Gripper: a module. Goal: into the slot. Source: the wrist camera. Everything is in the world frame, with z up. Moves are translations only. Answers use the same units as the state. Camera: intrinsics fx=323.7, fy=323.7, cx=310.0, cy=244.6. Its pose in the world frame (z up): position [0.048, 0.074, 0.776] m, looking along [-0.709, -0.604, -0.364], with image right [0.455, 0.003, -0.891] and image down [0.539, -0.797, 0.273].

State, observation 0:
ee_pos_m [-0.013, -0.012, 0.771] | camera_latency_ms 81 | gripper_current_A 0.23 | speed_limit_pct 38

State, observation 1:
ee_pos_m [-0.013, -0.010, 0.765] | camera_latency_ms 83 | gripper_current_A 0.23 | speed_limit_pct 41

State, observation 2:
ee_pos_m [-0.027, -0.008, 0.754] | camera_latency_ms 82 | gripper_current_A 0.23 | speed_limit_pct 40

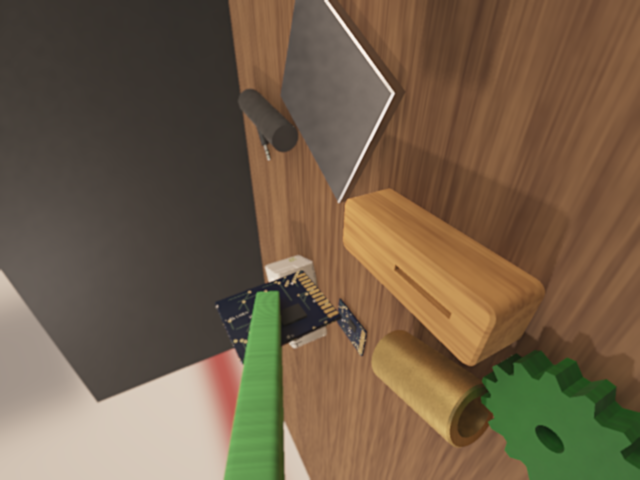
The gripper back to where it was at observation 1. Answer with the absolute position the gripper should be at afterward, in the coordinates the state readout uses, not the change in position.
[-0.013, -0.010, 0.765]
